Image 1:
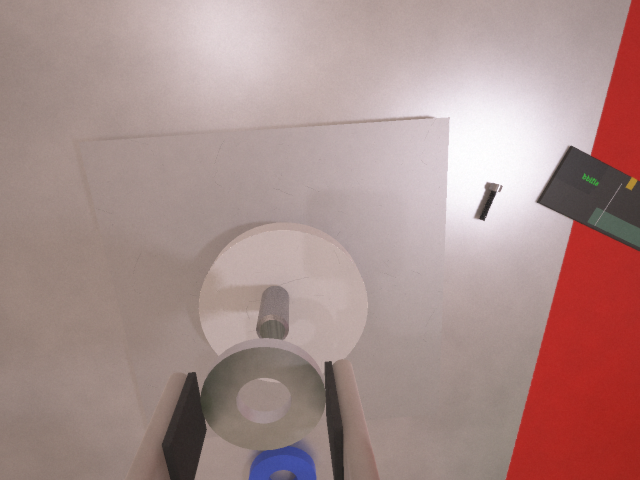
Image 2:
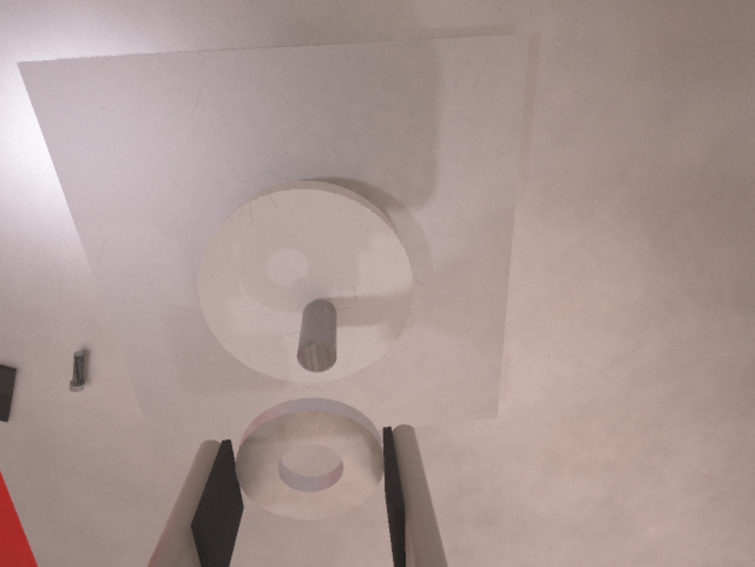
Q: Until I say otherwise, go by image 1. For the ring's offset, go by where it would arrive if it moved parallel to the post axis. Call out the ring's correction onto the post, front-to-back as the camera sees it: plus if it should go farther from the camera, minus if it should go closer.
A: +2.6 mm
